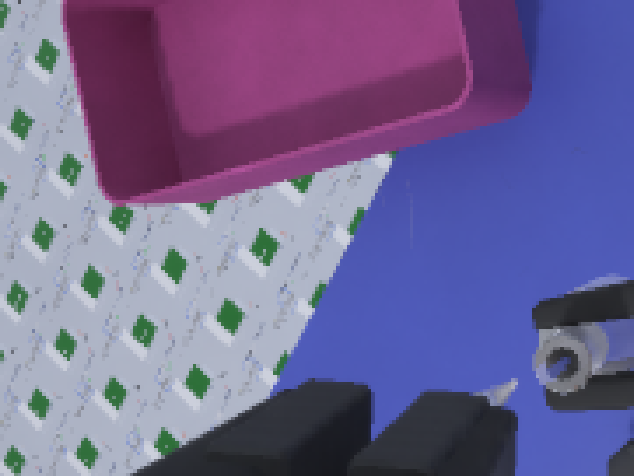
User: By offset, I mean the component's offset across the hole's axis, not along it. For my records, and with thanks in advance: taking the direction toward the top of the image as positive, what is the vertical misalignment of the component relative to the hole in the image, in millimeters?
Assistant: -2.6 mm

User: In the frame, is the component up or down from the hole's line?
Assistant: It's down from the line in the frame.

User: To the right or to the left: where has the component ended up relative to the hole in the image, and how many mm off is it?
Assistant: To the left, 7.9 mm

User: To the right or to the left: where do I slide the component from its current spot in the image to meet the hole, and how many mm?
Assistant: To the right, 7.9 mm
